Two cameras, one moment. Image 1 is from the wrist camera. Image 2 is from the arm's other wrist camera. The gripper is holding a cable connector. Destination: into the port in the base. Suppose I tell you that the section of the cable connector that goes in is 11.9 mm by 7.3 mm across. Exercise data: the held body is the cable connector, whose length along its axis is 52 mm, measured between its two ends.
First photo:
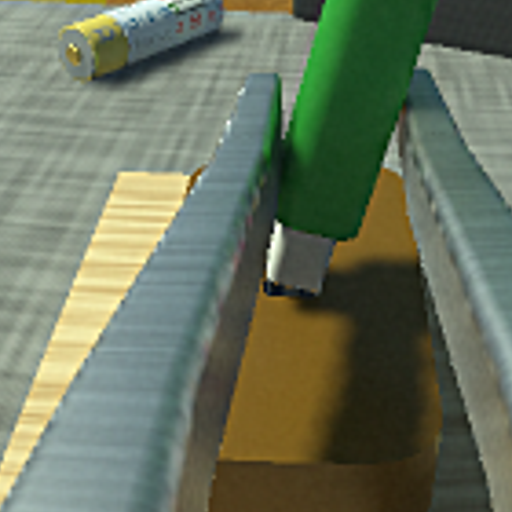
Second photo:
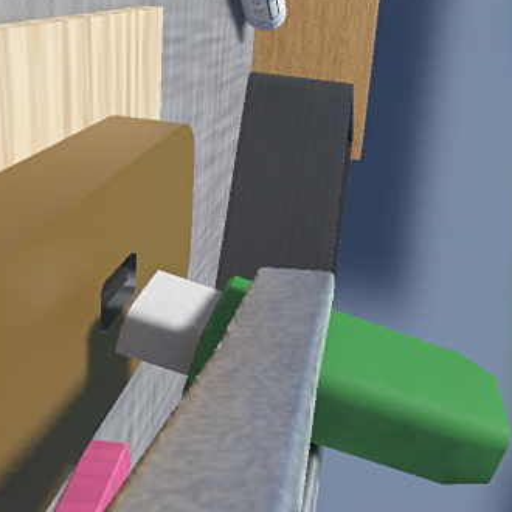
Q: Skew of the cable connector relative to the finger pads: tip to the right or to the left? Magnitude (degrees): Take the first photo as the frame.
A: Left, 18°
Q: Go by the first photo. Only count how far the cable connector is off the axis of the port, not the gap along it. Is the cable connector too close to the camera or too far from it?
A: Too close
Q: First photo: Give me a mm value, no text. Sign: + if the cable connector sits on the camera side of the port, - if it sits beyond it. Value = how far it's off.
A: 3.9
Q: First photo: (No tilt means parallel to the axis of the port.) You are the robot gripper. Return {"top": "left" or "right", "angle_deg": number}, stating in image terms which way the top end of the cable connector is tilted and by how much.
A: {"top": "right", "angle_deg": 14}
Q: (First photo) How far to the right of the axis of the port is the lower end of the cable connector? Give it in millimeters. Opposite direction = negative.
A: 0.2
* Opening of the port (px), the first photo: (292, 272)
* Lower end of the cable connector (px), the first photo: (294, 264)
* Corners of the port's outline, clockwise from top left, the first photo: (267, 248), (320, 250), (319, 298), (262, 296)
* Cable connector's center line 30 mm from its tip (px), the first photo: (358, 63)
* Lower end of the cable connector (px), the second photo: (137, 308)
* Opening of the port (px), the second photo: (119, 289)
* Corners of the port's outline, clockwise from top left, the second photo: (136, 247), (135, 293), (100, 337), (100, 285)
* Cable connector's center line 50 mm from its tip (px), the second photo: (476, 422)
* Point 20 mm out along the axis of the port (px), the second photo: (260, 305)
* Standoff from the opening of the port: 3.9 mm
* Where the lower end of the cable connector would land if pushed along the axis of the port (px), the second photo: (107, 305)
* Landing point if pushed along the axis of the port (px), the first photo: (293, 288)
